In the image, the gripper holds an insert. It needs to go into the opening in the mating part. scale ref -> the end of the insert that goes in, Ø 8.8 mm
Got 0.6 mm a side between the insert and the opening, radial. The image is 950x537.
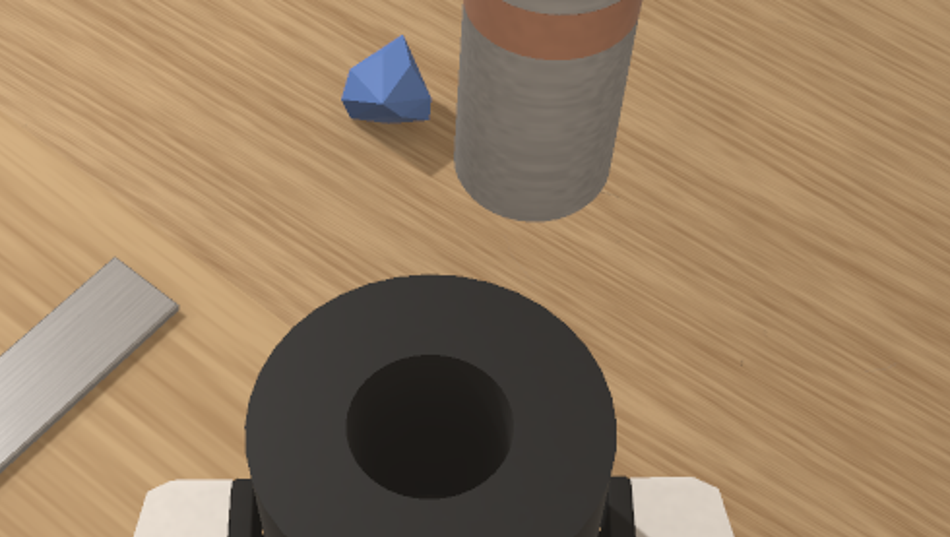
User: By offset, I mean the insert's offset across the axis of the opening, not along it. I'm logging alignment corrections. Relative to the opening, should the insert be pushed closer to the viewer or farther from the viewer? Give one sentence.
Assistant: It should be pushed closer to the viewer.

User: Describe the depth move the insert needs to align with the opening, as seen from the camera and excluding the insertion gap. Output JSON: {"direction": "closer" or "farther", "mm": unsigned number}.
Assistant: {"direction": "closer", "mm": 11.2}

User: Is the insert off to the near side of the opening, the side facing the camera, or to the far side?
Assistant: far

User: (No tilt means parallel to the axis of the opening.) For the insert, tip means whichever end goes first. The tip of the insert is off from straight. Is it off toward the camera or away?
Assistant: toward

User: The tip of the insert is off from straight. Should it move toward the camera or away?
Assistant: away

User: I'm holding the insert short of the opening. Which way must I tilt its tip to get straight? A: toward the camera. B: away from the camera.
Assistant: B

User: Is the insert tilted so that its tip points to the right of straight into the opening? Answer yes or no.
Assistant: no

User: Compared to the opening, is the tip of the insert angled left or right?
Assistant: Left.

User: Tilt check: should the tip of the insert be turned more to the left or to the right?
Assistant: right

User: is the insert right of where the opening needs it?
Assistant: yes
